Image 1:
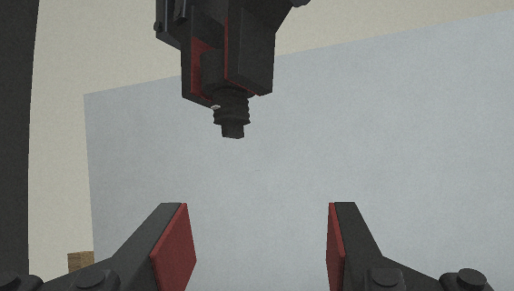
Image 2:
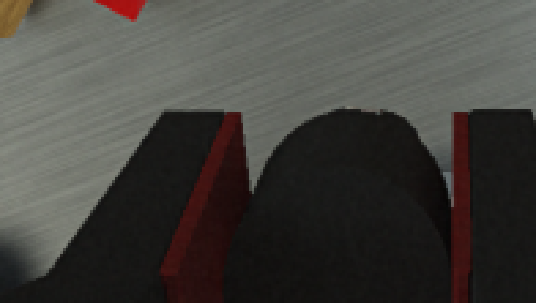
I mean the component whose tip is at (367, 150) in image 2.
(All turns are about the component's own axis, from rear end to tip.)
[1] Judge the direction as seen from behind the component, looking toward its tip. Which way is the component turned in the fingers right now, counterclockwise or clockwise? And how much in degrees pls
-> Clockwise, 5 degrees

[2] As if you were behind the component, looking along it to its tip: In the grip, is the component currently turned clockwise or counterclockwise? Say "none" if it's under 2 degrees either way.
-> Clockwise

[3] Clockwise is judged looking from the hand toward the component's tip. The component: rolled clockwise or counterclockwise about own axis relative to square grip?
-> Clockwise
